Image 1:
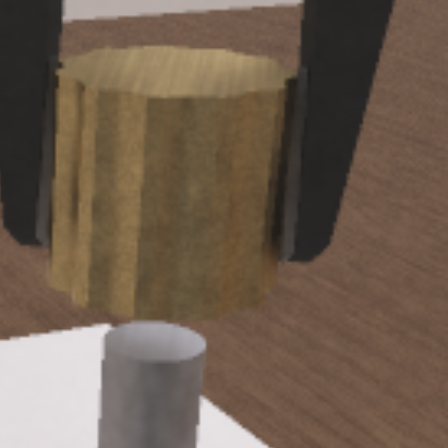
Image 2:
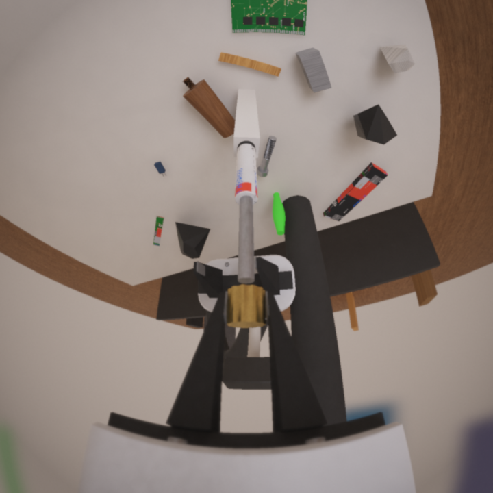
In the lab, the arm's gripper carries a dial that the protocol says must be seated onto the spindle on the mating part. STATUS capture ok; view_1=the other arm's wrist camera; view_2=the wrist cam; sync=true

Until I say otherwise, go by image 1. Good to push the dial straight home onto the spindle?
Yes. It's lined up and straight, so push it straight on.

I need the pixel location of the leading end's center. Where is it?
(159, 278)

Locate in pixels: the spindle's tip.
(154, 341)

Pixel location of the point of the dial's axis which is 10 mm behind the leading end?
(167, 160)

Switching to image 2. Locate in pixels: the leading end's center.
(246, 291)

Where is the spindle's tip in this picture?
(246, 280)

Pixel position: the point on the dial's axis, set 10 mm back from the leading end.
(246, 310)

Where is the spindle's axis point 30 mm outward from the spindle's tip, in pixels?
(246, 340)

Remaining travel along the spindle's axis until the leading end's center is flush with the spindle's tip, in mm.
5.6 mm

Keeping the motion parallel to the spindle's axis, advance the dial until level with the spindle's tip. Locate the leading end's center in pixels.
(246, 280)

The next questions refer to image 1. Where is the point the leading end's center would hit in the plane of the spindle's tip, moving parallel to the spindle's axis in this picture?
(155, 341)
